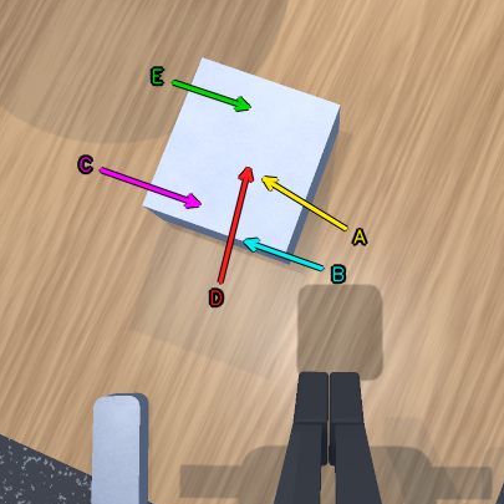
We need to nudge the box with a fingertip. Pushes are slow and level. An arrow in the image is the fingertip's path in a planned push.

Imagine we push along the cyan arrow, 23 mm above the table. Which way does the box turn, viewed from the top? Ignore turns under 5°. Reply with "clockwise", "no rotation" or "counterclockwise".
clockwise

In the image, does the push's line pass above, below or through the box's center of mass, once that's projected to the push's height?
Below it

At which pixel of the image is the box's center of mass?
[247, 165]
